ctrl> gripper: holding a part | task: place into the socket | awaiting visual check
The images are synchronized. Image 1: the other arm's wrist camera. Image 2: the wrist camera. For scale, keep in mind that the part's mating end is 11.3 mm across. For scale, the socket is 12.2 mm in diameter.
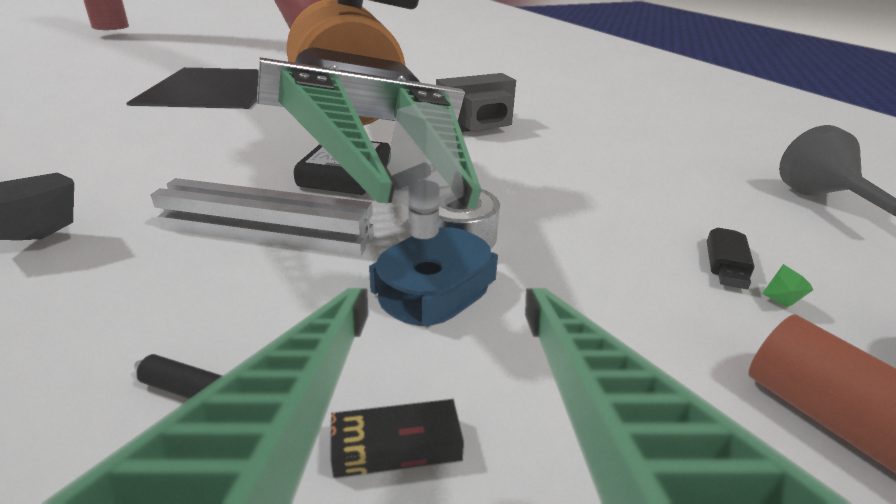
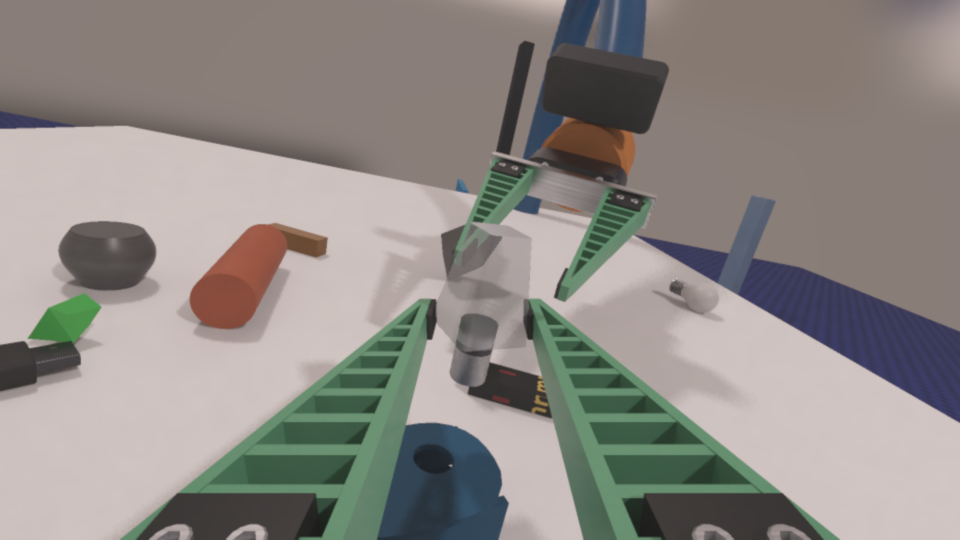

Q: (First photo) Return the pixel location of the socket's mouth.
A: [428, 266]
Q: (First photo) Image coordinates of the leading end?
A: [423, 231]
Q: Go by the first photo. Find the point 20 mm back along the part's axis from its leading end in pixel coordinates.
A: [423, 183]
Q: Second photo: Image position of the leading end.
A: [467, 376]
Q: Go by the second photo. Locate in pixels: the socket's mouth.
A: [433, 457]
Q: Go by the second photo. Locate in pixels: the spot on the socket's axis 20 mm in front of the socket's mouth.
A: [446, 401]
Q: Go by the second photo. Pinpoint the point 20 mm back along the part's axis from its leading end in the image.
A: [480, 317]
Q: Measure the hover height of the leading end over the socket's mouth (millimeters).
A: 23.3
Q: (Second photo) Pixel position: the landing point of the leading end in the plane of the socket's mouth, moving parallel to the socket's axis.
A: [452, 439]
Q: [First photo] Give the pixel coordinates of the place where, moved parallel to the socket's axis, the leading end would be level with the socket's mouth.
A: [423, 281]
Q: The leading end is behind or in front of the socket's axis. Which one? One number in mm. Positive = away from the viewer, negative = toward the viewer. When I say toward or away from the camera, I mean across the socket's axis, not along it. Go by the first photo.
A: -11.0
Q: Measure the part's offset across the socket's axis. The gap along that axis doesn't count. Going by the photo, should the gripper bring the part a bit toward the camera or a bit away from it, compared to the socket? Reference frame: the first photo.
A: A bit away from the camera, 11.0 mm.
